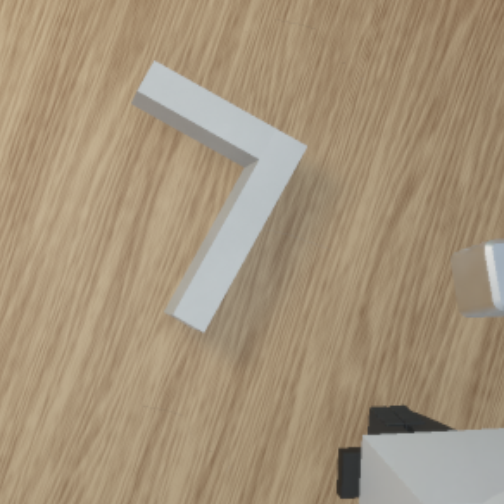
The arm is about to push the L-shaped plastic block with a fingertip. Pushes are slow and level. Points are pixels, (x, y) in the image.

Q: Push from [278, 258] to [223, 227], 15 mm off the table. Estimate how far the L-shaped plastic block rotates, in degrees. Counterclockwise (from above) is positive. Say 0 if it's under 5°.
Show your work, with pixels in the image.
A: In the image, it goes mostly left.
The center of mass is at [220, 185].
The push's line passes below the center of mass.
Pushing left, below the center of mass, turns it clockwise.
Answer: -19
